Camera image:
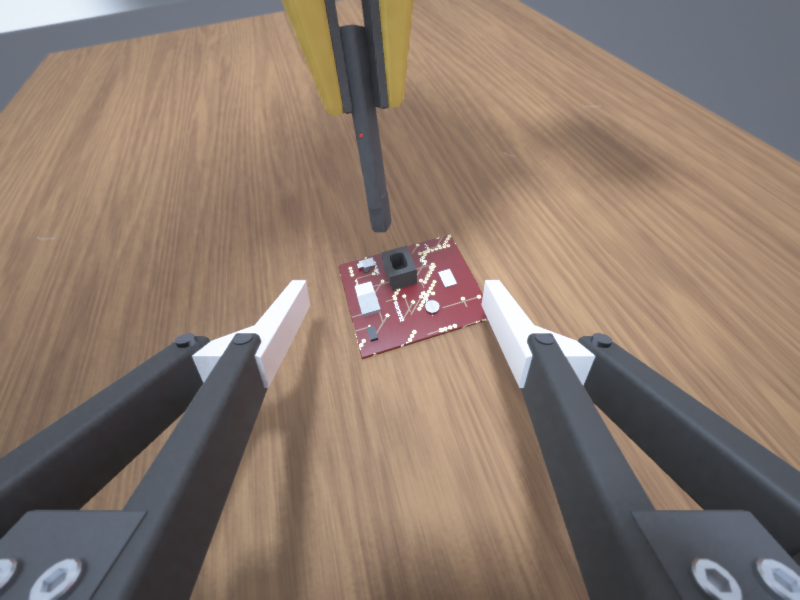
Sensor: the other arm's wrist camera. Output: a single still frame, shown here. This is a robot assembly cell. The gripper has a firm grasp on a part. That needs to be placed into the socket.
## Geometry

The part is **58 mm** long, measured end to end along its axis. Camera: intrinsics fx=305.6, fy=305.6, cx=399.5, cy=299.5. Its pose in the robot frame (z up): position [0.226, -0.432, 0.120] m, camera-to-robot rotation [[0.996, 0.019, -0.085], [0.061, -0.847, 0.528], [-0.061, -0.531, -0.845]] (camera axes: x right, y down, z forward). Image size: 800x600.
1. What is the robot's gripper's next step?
Tilt the part's rear end 21 degrees toward the viewer, pivoting on its tip. Twist it 31 degrees anticlockwise, as seen from its rear end. Move the part 4.9 mm to the right and 2.8 mm away from the viewer. Then push it straight in.
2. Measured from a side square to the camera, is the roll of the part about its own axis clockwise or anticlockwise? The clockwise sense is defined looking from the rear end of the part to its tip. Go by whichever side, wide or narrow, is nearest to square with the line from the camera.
clockwise
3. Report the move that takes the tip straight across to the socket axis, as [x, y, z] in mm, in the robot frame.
[4.4, 3.6, 0.0]
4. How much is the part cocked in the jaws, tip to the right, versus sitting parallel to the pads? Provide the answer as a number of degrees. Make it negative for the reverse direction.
1
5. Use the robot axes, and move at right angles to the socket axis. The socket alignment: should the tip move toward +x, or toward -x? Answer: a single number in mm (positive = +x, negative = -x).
4.4
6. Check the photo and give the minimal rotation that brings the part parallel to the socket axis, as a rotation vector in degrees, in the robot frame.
[20, 4, 0]
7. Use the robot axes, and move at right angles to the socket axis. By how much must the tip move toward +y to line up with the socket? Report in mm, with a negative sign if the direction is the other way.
3.6
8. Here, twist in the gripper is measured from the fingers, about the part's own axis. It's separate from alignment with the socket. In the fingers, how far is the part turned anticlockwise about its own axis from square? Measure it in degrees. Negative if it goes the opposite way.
-31
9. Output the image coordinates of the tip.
(382, 228)
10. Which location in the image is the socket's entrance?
(398, 260)
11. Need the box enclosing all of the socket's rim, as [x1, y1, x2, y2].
[388, 251, 408, 270]
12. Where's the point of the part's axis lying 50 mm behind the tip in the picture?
(356, 63)
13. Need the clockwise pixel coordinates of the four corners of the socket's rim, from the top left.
(388, 255), (402, 251), (408, 266), (394, 270)
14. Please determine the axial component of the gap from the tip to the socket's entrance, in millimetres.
23.6 mm
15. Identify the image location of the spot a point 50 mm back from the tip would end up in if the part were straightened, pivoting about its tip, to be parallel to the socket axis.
(359, 78)
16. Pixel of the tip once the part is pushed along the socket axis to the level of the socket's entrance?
(388, 267)
